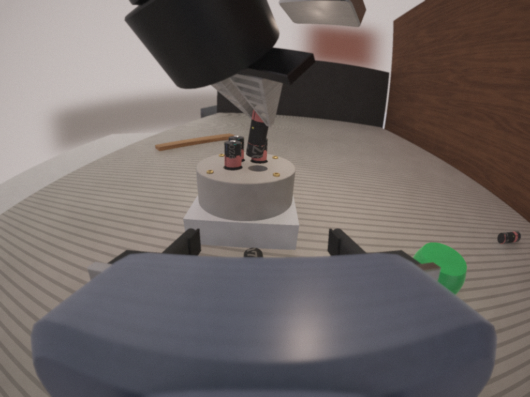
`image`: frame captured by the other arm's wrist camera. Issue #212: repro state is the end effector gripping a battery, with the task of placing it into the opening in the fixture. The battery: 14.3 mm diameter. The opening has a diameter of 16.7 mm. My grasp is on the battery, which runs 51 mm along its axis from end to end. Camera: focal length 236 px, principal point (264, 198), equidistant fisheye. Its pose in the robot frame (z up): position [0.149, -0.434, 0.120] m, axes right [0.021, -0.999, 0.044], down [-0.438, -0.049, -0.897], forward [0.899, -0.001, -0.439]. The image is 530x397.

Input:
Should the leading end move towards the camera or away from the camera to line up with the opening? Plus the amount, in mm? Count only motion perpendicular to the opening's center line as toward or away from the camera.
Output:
Can't tell exactly from this view: somewhere between 8 mm towards and 4 mm away. I'd look again from closer, or from another side.

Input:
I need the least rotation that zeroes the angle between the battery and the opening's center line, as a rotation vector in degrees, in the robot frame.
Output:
[-8, 6, 0]

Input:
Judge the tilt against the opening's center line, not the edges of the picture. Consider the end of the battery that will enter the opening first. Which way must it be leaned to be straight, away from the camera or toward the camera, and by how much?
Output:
Toward the camera, 7°

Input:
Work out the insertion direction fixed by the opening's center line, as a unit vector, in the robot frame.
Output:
[0.00, 0.00, -1.00]

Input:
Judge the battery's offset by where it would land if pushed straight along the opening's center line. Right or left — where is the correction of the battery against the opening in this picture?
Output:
Right

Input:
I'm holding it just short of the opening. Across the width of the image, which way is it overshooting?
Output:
To the left.

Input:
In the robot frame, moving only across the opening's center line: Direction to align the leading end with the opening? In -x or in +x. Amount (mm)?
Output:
Unclear from this view: probably between 4 mm -x and 8 mm +x. I'd look again from closer, or from another side.

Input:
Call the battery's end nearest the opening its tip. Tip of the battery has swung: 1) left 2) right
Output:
1

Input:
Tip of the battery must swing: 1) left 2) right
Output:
2

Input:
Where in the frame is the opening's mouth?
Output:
(257, 168)

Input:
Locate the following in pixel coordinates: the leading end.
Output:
(254, 155)

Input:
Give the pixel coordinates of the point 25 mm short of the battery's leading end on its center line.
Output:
(259, 126)

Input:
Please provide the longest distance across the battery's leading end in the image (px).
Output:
17 px

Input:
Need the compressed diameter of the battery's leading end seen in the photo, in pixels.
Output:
6 px

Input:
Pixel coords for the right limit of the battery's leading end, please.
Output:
(262, 156)

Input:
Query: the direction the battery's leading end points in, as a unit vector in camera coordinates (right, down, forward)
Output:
[-0.18, 0.83, 0.53]

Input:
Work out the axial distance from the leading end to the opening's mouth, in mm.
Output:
11 mm

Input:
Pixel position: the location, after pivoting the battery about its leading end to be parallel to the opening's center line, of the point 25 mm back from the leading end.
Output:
(255, 125)

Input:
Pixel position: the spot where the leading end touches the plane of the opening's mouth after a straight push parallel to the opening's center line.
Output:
(253, 167)
